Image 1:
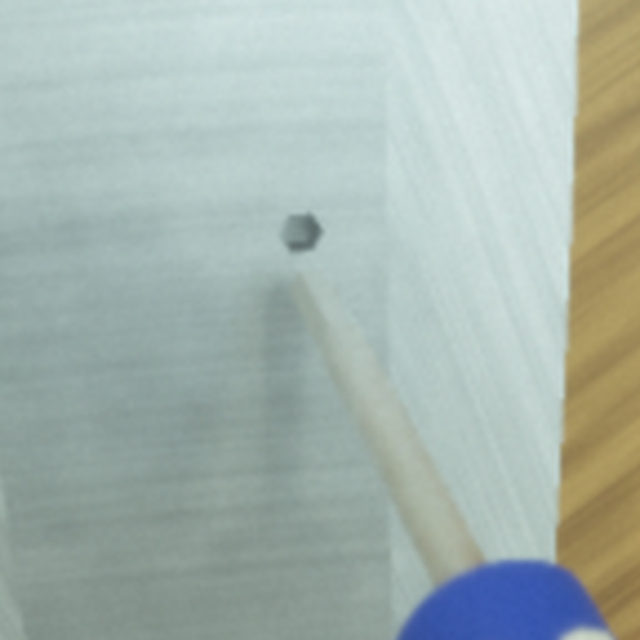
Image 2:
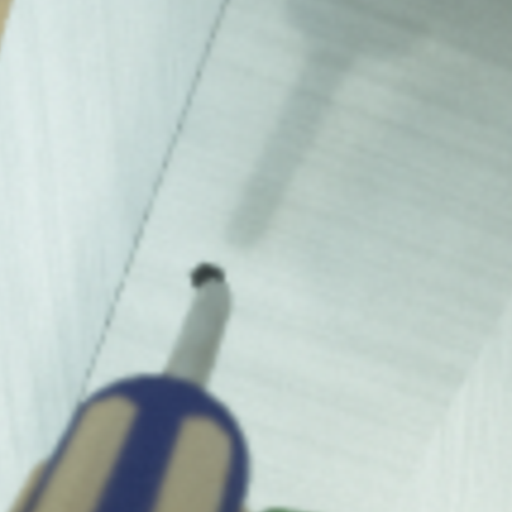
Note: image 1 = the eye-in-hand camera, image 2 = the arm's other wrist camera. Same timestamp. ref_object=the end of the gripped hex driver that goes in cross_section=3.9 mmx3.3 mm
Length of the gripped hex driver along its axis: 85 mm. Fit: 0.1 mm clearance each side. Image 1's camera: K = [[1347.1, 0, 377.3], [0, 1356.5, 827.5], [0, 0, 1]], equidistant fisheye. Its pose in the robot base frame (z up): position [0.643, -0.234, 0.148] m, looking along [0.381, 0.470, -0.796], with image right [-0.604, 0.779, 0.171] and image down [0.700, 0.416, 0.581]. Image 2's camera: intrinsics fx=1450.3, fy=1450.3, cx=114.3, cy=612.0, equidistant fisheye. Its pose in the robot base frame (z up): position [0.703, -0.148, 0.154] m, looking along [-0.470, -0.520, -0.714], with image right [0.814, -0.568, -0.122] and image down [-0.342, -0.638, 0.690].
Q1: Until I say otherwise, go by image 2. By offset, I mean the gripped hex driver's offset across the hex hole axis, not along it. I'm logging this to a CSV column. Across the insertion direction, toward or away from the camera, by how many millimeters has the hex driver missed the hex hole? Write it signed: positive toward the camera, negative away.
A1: 2.9
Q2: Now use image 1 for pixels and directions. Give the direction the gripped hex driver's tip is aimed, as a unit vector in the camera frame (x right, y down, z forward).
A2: [-0.28, -0.76, 0.59]
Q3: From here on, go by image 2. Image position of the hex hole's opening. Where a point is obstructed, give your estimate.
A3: (207, 278)
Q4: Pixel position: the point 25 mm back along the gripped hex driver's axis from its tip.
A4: (188, 372)
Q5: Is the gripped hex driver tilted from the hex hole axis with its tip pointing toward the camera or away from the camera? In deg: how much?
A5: Away, 17°
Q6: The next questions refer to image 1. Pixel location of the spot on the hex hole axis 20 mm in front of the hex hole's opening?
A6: (331, 280)
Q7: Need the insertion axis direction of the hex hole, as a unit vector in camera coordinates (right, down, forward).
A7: [-0.17, -0.58, 0.80]
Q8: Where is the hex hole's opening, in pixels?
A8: (301, 233)
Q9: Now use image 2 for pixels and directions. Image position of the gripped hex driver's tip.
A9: (214, 296)
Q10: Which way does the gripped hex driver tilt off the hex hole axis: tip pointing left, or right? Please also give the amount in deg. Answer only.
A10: Right, 3°
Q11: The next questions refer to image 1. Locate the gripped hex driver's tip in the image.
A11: (310, 284)
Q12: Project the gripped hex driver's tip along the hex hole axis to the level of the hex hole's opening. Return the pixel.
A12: (298, 265)
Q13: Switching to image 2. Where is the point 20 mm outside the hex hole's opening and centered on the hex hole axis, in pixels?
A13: (192, 388)
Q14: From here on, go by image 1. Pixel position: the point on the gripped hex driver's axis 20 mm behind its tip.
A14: (375, 408)
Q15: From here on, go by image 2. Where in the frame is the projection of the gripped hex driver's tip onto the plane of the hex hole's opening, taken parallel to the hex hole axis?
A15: (220, 255)
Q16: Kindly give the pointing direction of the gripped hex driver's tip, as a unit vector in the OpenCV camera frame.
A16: [0.15, -0.45, 0.88]
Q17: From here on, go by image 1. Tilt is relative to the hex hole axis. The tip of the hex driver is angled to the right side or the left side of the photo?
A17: It is angled to the left side.
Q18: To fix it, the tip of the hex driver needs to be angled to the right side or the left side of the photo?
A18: It needs to be angled to the right side.
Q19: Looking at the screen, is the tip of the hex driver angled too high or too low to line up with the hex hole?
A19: Too high
